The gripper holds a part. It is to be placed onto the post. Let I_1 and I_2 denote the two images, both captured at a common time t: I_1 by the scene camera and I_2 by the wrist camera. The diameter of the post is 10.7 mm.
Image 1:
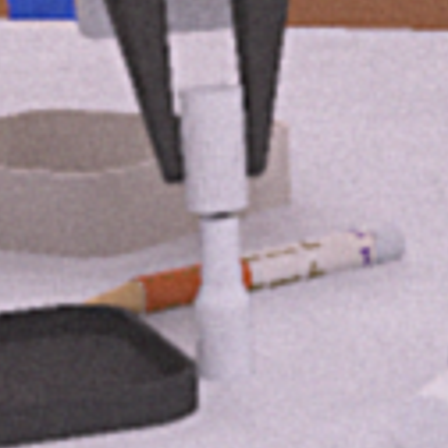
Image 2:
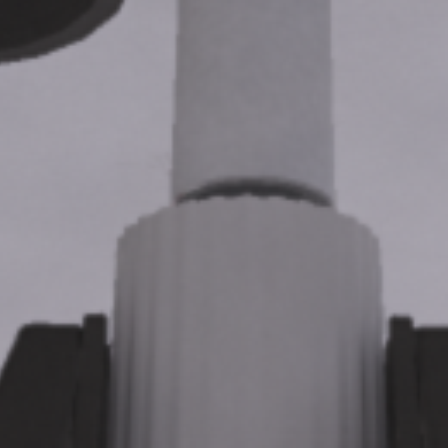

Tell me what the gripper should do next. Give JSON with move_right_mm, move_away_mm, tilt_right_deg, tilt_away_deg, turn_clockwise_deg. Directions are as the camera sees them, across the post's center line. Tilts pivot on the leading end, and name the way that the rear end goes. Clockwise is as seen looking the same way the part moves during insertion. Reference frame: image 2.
{"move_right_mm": 0.3, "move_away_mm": 0.5, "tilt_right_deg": 0, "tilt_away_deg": 0, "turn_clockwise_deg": 0}
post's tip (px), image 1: [218, 216]
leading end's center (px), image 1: [216, 206]
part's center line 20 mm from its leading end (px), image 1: [212, 132]
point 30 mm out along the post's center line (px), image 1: [211, 105]
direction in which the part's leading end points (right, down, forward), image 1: [0.07, 0.96, 0.26]
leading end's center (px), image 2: [248, 250]
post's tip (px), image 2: [252, 213]
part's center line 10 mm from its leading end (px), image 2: [247, 416]
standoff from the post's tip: 2.6 mm
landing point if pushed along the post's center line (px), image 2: [248, 210]
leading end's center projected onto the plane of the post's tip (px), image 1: [217, 215]
